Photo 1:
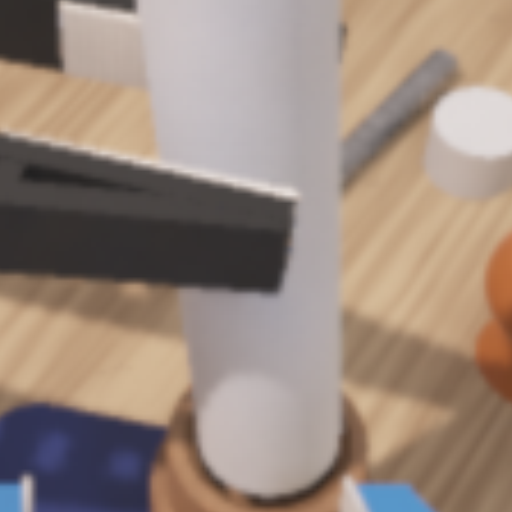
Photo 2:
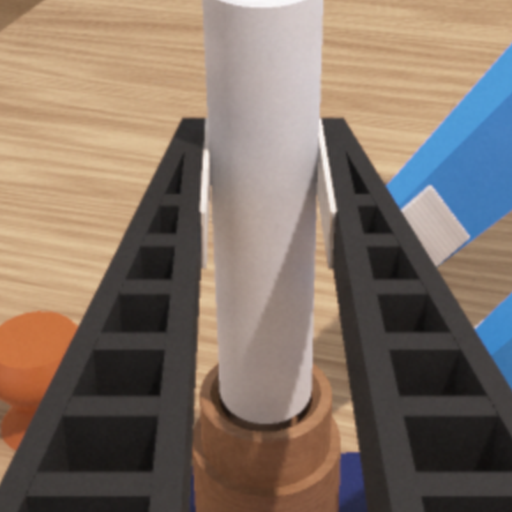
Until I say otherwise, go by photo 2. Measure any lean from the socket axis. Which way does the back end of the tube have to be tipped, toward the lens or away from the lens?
Away from the lens
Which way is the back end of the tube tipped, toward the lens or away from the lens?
Toward the lens
